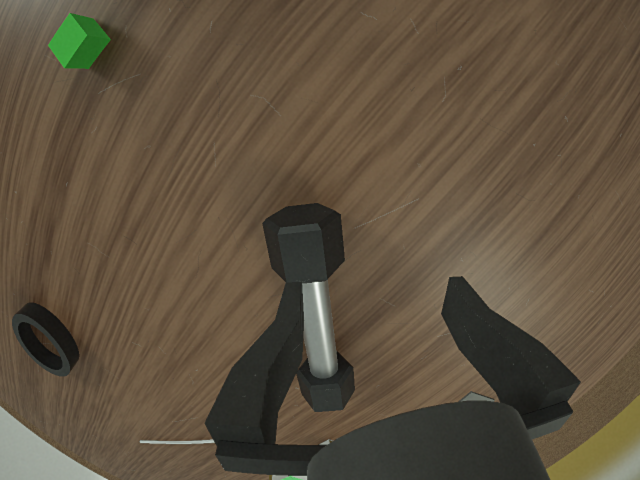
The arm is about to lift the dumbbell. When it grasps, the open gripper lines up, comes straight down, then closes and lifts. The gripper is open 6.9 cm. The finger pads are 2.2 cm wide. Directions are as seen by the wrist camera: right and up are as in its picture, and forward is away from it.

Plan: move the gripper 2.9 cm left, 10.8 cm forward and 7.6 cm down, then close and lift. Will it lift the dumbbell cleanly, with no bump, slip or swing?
No

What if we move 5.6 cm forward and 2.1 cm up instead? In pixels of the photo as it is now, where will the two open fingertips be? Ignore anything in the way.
(307, 253) and (413, 250)

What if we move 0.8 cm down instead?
(303, 318) and (444, 311)

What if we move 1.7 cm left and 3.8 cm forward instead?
(278, 289) and (395, 286)

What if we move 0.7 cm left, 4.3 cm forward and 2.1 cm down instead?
(294, 321) and (406, 317)
